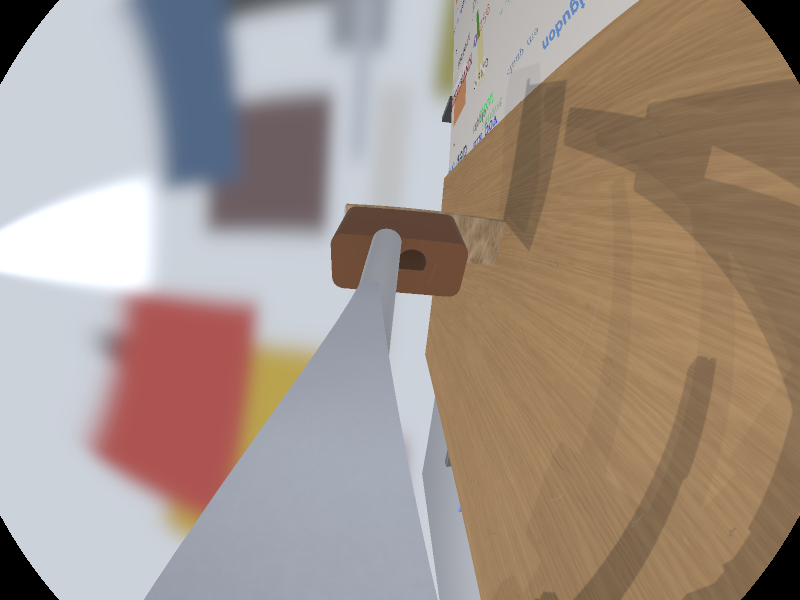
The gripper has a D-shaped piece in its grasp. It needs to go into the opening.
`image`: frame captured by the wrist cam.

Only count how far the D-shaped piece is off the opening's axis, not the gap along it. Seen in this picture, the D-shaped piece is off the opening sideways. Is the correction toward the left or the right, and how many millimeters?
Toward the right, 14.6 mm
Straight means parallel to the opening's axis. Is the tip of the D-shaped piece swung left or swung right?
It's swung right.
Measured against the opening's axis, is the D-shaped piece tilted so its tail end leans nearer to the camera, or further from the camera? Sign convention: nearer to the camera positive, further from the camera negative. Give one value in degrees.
-3
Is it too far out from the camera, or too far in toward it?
Too far in toward the camera, 15.8 mm.
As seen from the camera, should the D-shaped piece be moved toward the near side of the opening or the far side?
far
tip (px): [386, 241]
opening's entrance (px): [411, 262]
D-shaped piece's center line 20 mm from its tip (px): [383, 260]
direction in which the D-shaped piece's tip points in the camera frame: [0.06, -0.63, 0.77]
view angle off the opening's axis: 29 degrees
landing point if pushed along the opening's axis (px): [387, 236]
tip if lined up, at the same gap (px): [412, 267]
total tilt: 4 degrees
